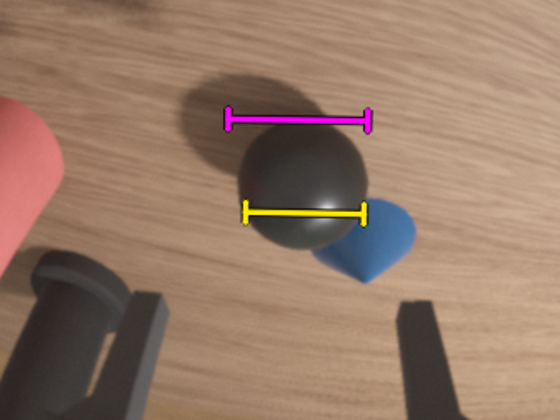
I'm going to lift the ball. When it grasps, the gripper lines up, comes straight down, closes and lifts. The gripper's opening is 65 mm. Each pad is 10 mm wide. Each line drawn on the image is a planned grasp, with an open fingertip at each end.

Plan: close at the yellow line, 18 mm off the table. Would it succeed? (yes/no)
no
